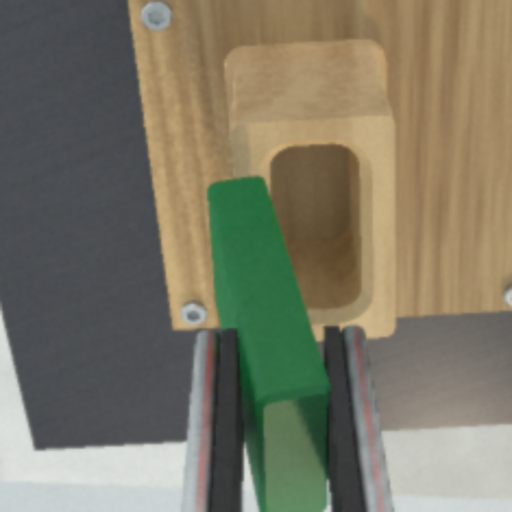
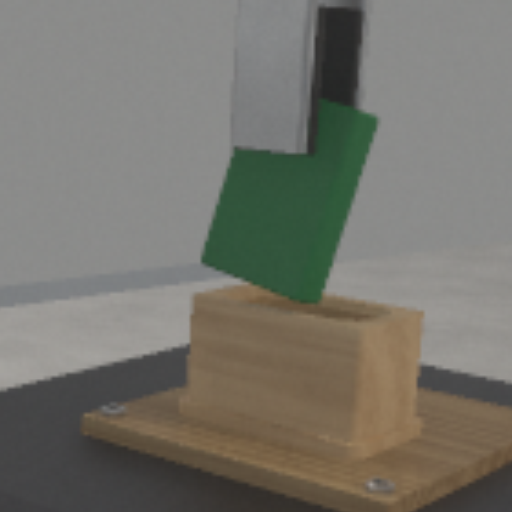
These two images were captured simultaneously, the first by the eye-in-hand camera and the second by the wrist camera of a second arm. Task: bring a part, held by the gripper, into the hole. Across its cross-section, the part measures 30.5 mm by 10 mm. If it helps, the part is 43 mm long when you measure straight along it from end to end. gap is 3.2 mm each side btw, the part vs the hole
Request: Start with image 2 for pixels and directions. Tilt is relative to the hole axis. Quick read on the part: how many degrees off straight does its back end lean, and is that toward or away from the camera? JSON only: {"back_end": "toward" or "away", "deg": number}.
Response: {"back_end": "away", "deg": 4}

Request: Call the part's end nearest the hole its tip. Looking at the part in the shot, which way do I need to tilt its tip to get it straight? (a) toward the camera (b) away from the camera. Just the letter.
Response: b

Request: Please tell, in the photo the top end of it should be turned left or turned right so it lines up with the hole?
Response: left

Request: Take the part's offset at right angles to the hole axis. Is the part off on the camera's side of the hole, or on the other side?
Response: the camera's side

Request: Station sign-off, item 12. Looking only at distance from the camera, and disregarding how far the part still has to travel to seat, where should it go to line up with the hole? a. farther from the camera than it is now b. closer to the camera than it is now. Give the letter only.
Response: a

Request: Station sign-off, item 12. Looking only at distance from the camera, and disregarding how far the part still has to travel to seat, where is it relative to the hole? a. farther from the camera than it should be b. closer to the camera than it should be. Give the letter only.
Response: b

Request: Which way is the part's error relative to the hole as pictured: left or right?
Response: Left
